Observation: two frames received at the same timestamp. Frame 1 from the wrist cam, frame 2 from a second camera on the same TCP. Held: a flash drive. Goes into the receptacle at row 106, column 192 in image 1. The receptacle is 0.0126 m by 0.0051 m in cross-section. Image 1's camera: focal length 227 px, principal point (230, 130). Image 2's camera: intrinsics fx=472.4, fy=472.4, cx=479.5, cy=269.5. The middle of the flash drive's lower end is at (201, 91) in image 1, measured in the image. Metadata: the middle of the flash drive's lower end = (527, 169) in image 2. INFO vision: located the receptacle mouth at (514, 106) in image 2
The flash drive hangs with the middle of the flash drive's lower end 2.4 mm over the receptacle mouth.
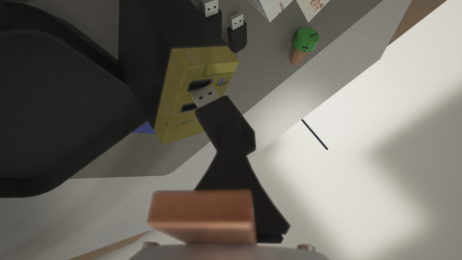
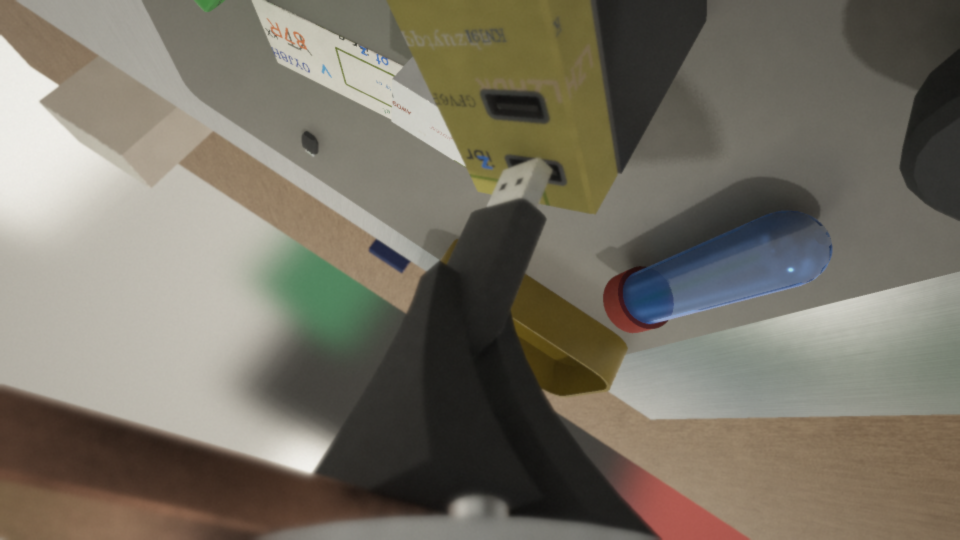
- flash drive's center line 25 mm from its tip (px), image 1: (224, 124)
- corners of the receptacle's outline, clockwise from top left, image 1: (183, 105), (202, 101), (200, 107), (181, 111)
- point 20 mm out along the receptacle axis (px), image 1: (209, 133)
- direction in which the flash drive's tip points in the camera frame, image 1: [-0.50, -0.72, 0.48]
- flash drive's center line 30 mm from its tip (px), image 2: (474, 289)
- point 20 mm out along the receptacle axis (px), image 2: (461, 177)
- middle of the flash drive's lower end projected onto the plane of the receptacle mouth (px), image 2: (532, 162)
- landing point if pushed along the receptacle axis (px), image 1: (199, 88)
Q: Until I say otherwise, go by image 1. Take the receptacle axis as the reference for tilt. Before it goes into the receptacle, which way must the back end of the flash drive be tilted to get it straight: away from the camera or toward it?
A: The back end must be tilted 9° away from the camera.
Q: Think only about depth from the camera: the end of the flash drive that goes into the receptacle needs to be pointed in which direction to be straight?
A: Toward the camera
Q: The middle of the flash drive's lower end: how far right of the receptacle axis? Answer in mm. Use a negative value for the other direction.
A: +9
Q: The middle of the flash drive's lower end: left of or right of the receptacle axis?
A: right
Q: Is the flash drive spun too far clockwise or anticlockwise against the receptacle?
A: anticlockwise
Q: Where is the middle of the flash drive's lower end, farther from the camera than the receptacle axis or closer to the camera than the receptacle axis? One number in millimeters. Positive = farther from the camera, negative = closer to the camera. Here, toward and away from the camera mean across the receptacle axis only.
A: -12
